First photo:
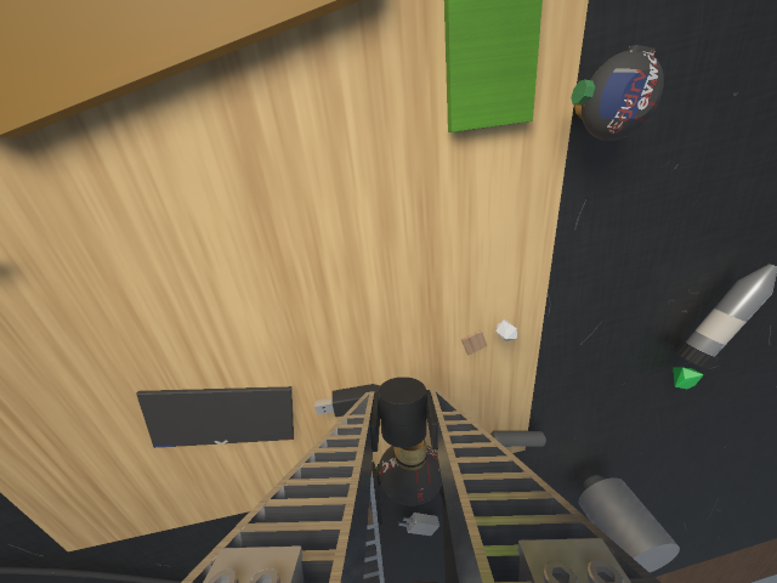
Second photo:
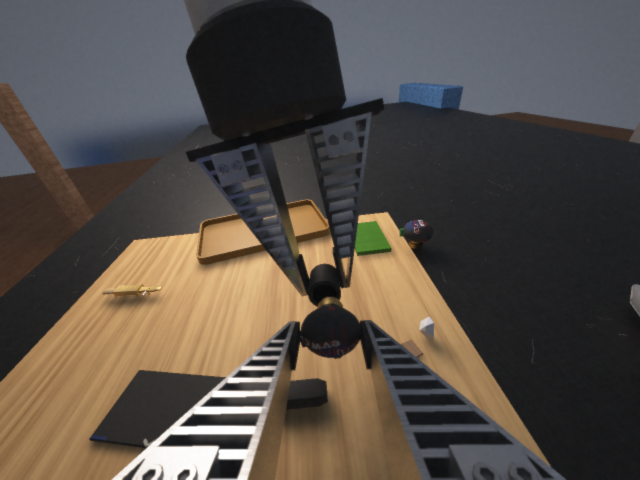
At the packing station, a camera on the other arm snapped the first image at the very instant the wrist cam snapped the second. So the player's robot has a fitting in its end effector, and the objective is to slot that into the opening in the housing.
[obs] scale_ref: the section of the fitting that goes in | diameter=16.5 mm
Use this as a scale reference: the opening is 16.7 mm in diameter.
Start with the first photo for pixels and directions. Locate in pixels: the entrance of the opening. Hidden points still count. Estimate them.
(404, 431)
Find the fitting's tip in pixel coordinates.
(410, 440)
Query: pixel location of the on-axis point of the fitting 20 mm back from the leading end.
(410, 467)
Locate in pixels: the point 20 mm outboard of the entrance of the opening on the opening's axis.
(405, 464)
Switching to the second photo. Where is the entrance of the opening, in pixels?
(324, 295)
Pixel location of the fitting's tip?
(330, 304)
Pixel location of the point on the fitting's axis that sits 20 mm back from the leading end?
(330, 328)
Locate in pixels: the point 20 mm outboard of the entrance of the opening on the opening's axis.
(324, 315)
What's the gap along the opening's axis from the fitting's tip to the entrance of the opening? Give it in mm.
7.5 mm
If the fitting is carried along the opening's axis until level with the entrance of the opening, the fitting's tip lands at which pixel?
(330, 297)
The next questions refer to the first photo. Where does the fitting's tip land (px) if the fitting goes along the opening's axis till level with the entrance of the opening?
(410, 427)
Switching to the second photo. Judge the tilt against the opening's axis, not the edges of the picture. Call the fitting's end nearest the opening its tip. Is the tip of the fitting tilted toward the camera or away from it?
toward
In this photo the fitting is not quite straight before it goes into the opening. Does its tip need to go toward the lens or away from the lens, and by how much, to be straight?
Away from the lens, 7°
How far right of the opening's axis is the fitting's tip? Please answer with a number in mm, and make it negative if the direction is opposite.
3.6
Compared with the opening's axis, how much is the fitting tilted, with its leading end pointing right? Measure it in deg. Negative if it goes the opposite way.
0
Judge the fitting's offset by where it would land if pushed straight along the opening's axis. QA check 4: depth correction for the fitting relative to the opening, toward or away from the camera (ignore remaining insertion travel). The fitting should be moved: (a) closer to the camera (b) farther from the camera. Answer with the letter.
a
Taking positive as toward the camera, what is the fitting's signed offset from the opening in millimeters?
-1.8 mm
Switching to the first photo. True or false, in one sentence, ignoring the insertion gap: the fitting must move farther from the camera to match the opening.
False, it must not move farther from the camera.
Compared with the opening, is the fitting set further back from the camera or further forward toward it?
Further back
